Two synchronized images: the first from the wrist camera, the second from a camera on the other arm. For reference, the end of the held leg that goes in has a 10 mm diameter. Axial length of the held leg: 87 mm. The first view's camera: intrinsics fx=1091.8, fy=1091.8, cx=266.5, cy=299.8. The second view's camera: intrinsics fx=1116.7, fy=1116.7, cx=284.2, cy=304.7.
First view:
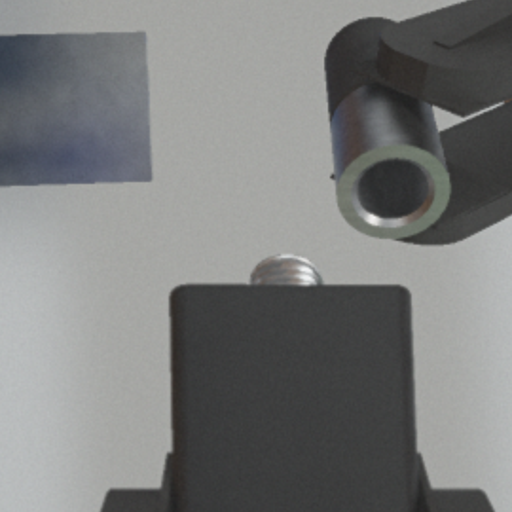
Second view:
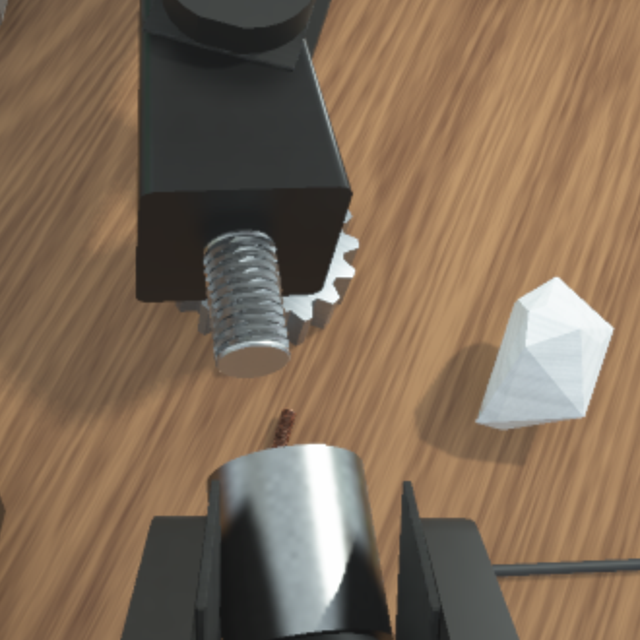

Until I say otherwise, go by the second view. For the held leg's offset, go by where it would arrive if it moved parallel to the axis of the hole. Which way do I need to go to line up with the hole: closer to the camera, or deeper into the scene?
Closer to the camera.
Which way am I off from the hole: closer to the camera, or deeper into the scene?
Deeper into the scene.
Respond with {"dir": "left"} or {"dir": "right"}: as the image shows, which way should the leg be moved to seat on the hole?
{"dir": "right"}
